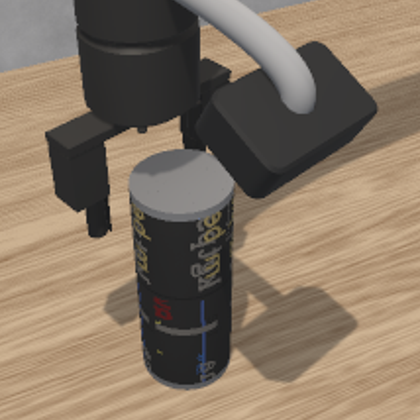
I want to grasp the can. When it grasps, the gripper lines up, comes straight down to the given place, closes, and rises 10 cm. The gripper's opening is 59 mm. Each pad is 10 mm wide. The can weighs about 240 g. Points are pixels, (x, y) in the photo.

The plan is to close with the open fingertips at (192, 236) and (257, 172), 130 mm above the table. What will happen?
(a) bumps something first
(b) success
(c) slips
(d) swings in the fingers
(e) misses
c
